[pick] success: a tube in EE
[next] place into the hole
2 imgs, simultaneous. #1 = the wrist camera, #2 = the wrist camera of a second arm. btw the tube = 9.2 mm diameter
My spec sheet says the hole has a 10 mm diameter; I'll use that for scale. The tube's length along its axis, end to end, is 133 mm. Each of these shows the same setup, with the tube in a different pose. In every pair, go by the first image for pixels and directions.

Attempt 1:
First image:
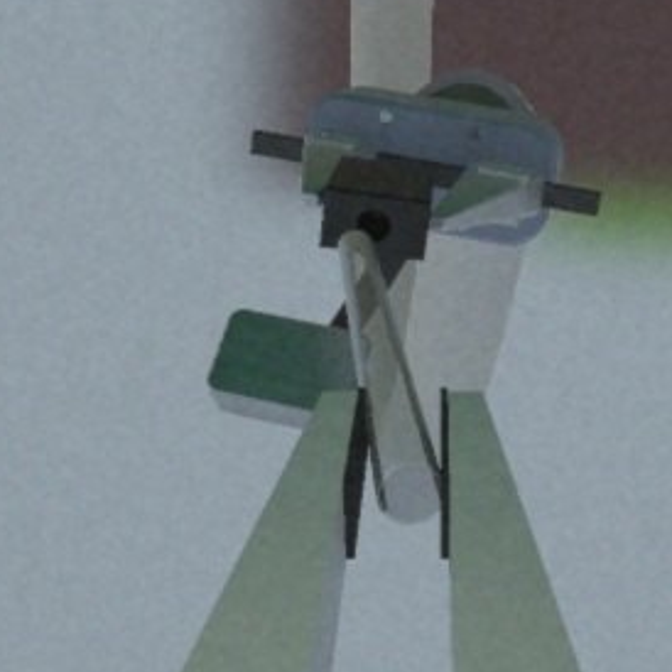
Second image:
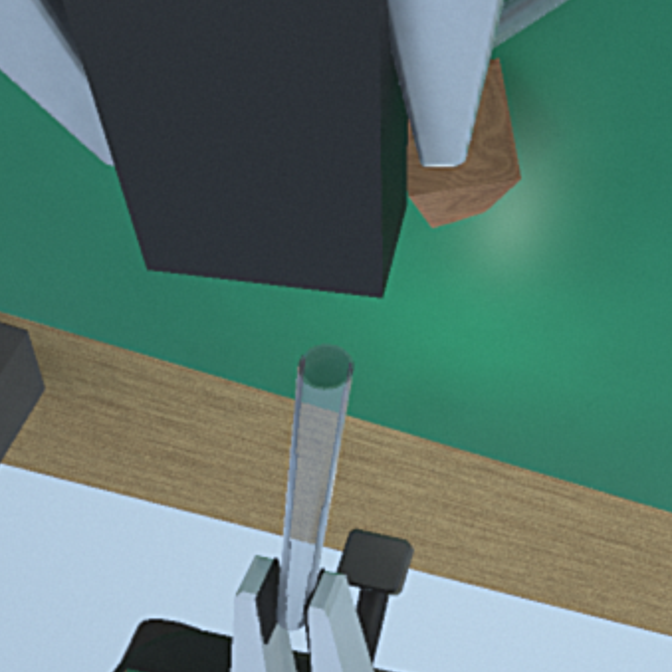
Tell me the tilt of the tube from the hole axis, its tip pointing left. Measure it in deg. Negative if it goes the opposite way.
8
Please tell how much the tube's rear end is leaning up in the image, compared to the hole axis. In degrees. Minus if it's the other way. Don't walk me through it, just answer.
1
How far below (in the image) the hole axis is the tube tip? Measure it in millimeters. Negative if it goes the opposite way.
-2.5
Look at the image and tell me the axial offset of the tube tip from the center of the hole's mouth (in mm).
33.5 mm

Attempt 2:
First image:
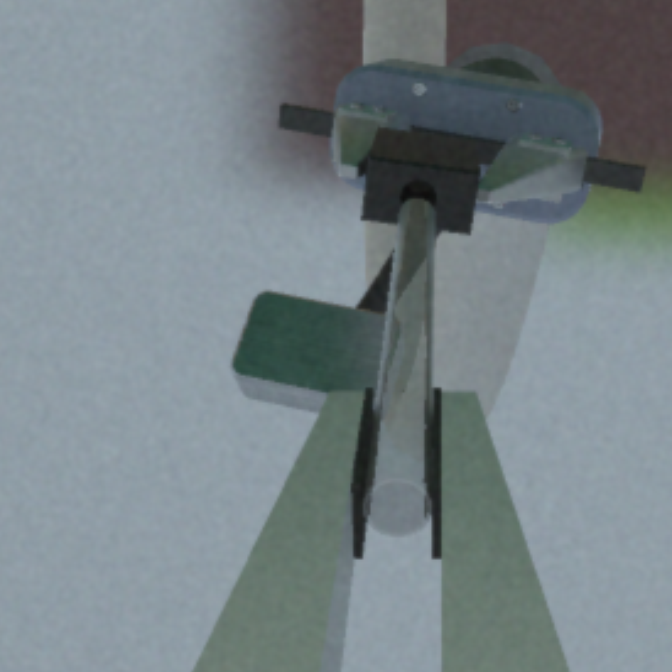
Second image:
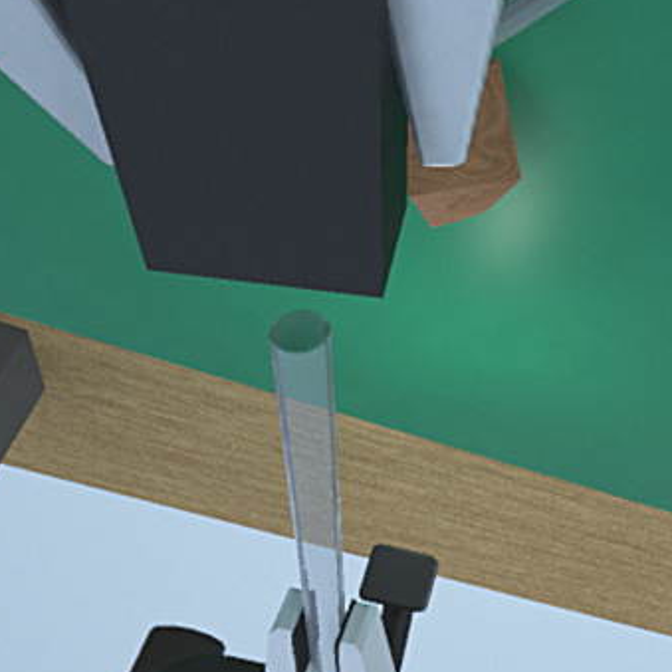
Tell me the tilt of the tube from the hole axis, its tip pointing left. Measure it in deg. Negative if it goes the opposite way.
0
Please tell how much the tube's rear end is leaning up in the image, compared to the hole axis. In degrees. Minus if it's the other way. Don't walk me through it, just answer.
-3
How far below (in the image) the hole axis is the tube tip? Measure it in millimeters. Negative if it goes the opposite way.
0.0
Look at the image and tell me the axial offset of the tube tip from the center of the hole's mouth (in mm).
20.9 mm

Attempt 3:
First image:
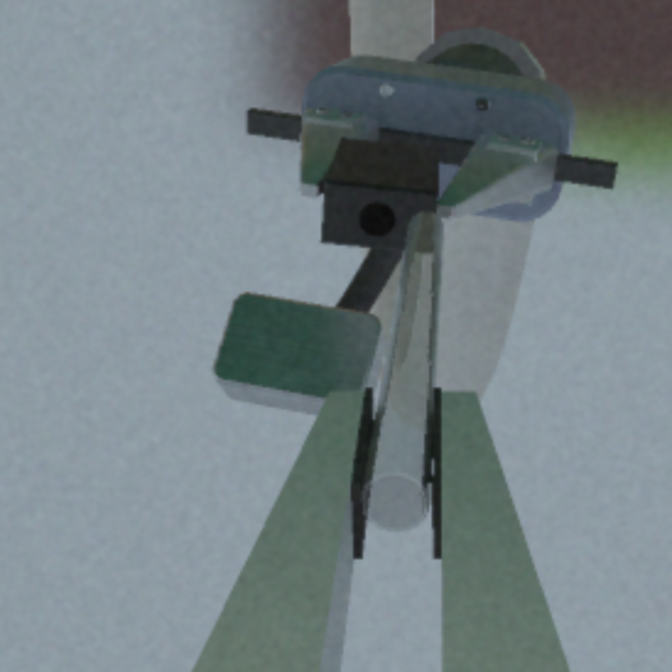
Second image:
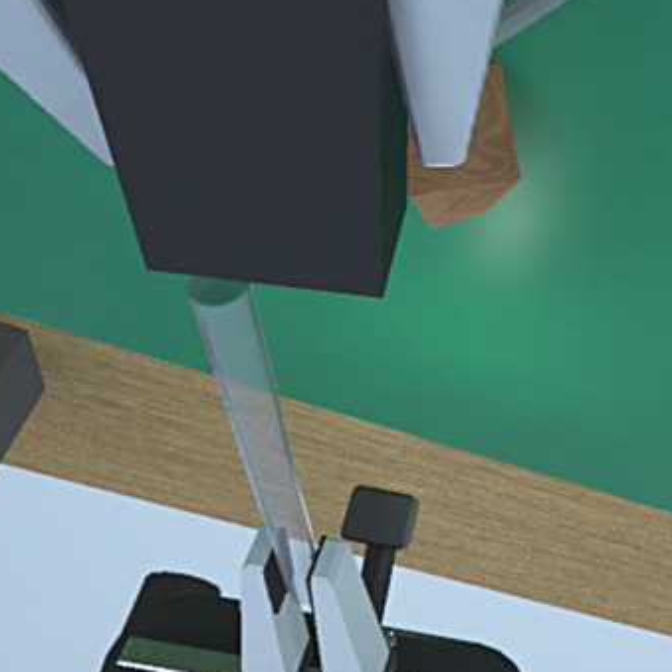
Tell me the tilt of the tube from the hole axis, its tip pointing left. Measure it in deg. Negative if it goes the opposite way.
-1
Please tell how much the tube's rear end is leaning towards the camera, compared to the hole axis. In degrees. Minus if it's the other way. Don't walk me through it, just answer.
2
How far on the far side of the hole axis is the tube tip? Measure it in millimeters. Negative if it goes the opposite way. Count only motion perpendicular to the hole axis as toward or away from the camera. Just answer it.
-4.1
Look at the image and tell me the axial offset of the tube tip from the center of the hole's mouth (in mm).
16.2 mm

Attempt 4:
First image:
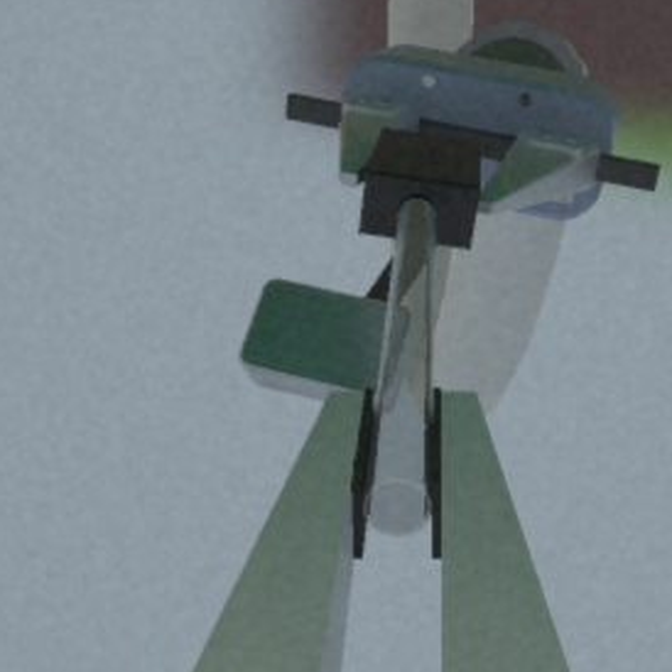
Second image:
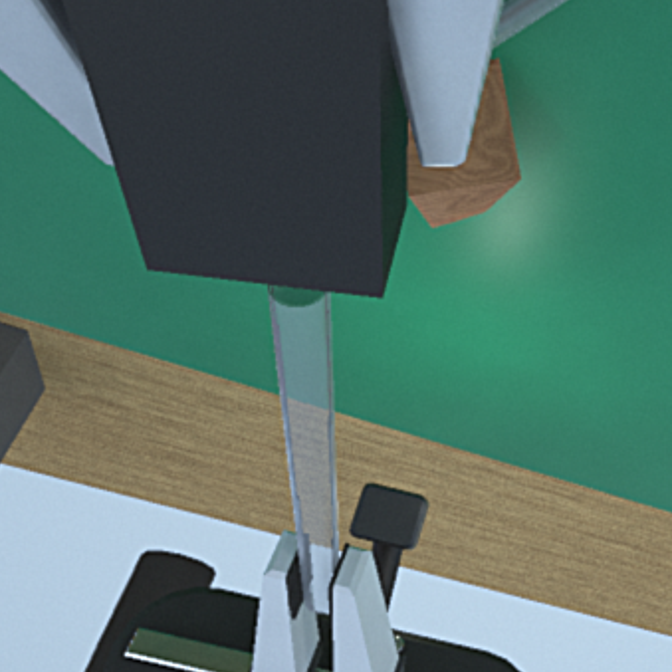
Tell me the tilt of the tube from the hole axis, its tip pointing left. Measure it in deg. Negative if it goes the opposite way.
2
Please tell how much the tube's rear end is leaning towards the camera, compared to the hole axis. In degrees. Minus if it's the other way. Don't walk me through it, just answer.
1
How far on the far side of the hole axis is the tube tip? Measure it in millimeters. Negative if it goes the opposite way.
-3.1
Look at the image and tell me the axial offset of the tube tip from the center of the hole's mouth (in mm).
12.9 mm
